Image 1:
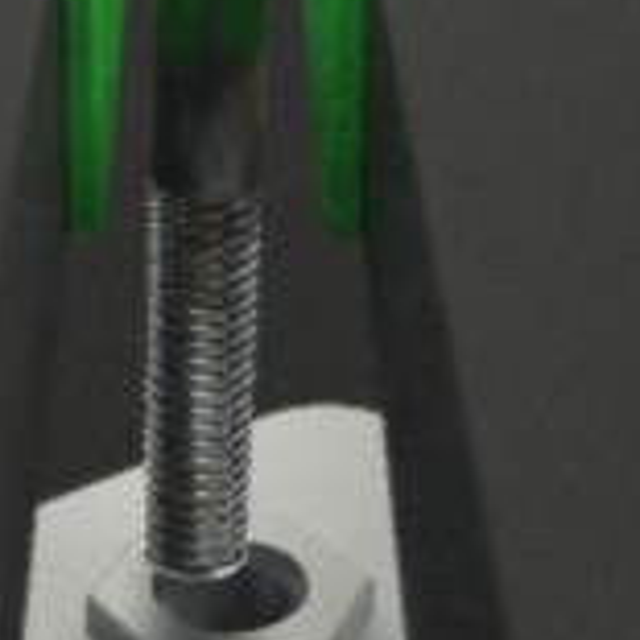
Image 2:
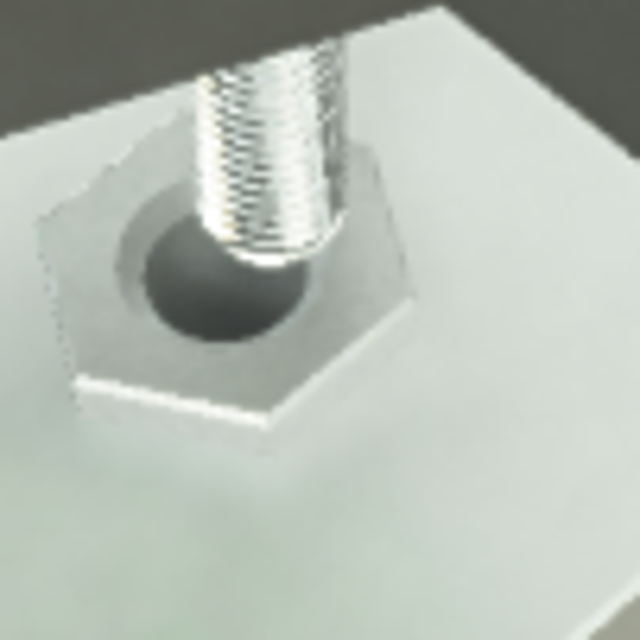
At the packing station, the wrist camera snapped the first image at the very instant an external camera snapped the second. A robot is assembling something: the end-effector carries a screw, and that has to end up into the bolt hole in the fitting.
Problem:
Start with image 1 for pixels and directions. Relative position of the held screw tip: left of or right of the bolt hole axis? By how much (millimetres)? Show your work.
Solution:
Tip at [195, 556], bolt hole at [230, 584]
Gap along the axis ≈ 0.4 mm
Pushed straight in, it lands at [195, 561]
Its miss has a component of 35.5 px left
Scale that way ≈ 13.71 px/mm
Offset = 35.5 / 13.71 = 2.6 mm
Answer: Left, 2.6 mm
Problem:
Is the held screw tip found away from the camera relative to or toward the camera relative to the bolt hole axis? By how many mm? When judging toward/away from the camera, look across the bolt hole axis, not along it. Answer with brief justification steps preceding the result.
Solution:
Image 1: tip at [195, 556], bolt hole at [230, 584]
Image 2: tip at [272, 206], bolt hole at [224, 258]
Let g be the gap along the axis, d the offset away from image 1's camera, and s the offset to the right in image 1
s ≈ -2.6 mm
In image 1 it looks 2.0 mm out along the axis: 0.82 g + 0.57 d = 2.0
In image 2 it looks 3.0 mm across the axis (right is positive): 1.0 d - 0.05 s = 3.0
Solving: g = 0.4 mm, d = 2.9 mm
Answer: Away, 2.9 mm
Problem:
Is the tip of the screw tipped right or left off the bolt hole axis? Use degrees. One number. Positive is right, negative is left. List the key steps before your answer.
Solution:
Tip at [195, 556]
30 mm back along its center line: [206, 173]
If it were straight, that would be at [194, 185]
The difference has a component of 12.0 px right
At about 14.27 px/mm, that's 12.0 / 14.27 = 0.8 mm
Its rear end leans asin(0.8 / 30) = 2° that way, so its tip points left
Answer: -2
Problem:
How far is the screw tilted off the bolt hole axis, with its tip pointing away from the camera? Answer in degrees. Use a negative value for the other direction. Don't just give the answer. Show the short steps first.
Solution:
If it were straight, the screw would be seen about 56° from end-on
It's seen about 60° from end-on
Its rear end leans 60 - 56 = 4° away from the camera, so its tip points toward the camera
Answer: -4
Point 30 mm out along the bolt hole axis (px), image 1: [231, 210]
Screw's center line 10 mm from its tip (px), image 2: [268, 96]
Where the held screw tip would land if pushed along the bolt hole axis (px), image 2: [273, 211]
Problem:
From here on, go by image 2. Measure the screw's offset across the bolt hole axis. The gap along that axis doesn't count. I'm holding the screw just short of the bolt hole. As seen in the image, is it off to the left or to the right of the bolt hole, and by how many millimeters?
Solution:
To the right, 3.0 mm
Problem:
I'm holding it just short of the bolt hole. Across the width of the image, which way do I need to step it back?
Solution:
To the left.
